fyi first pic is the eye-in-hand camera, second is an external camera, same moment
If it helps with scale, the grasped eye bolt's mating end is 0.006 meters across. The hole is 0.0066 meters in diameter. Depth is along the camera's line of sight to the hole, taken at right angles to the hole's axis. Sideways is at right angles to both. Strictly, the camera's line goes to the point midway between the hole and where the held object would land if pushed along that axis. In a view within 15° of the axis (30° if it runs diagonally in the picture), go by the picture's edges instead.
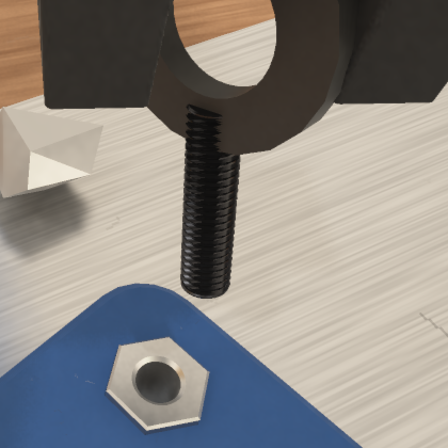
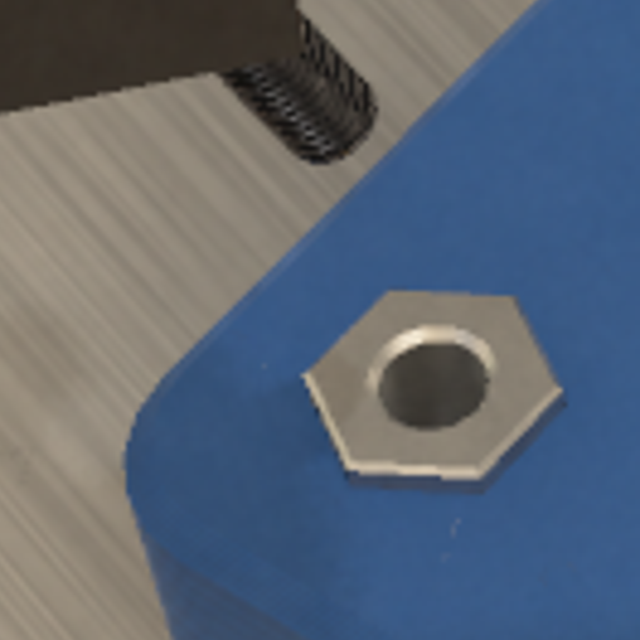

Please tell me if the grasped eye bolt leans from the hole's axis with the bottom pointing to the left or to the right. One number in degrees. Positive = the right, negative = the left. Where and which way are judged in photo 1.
13
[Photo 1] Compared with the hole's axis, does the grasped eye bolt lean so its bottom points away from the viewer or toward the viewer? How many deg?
Toward, 14°
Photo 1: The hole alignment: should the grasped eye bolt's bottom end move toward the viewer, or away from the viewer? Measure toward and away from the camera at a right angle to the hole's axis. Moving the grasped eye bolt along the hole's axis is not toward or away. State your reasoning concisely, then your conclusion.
Photo 1: bottom at (204, 284), hole at (158, 380)
Photo 2: bottom at (331, 120), hole at (432, 378)
Let g be the gap along the axis, d the offset away from photo 1's camera, and s the offset to the right in photo 1
s ≈ 1.0 mm
In photo 1 it looks 12.9 mm out along the axis: 0.46 g + 0.89 d - 0.01 s = 12.9
In photo 2 it looks -2.3 mm across the axis (right is positive): -0.9 d + 0.45 s = -2.3
Solving: g = 22.2 mm, d = 3.1 mm
=> Toward
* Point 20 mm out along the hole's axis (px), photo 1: (185, 310)
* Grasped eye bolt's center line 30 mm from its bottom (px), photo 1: (218, 51)
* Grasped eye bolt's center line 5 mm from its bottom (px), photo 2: (292, 79)
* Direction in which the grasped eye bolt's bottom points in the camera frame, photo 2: [0.30, 0.39, 0.87]
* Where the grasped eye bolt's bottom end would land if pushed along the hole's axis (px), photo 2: (386, 356)
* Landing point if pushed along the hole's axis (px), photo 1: (172, 365)
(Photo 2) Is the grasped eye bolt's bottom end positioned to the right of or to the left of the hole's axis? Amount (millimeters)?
Left, 2.3 mm
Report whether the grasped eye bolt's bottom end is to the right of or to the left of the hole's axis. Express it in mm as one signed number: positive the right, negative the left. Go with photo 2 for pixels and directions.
-2.3
